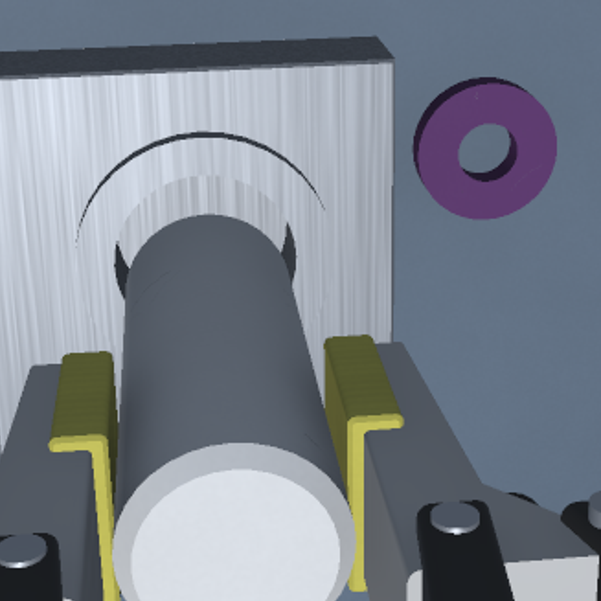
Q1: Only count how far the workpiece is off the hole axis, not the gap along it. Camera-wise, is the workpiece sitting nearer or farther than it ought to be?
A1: farther

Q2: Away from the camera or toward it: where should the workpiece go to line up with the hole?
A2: Toward it
